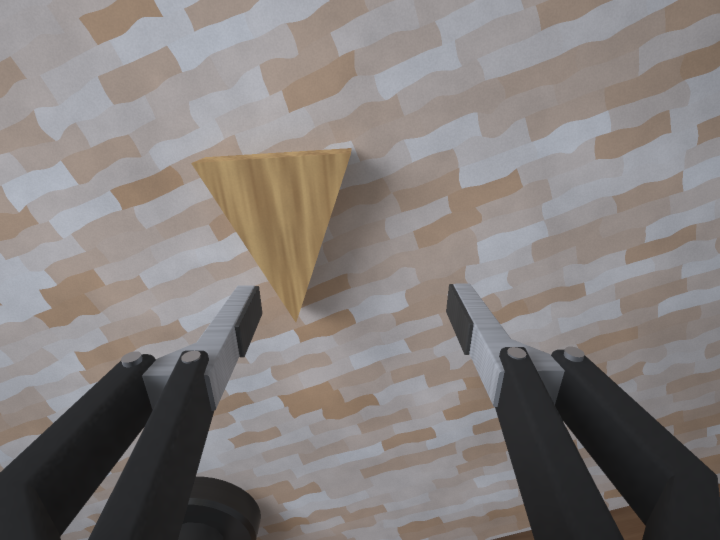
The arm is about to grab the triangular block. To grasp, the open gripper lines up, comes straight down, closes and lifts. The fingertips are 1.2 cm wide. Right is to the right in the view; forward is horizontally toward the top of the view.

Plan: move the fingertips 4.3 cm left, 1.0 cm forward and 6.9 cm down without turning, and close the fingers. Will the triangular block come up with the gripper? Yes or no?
Yes

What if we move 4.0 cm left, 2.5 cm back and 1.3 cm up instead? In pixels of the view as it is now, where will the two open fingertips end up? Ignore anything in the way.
(152, 376) and (342, 374)

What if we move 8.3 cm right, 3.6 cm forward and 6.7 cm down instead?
(449, 169) and (588, 168)

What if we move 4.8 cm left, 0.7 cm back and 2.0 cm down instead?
(161, 291) and (324, 290)

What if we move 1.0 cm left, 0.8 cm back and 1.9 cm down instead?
(250, 293) and (413, 291)

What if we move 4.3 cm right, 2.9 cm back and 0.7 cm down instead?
(372, 351) and (535, 349)

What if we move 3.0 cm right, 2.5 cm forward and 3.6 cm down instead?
(341, 207) and (502, 206)

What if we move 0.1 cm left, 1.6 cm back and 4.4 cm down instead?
(282, 284) and (423, 282)

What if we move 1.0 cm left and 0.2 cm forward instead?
(234, 295) and (421, 294)
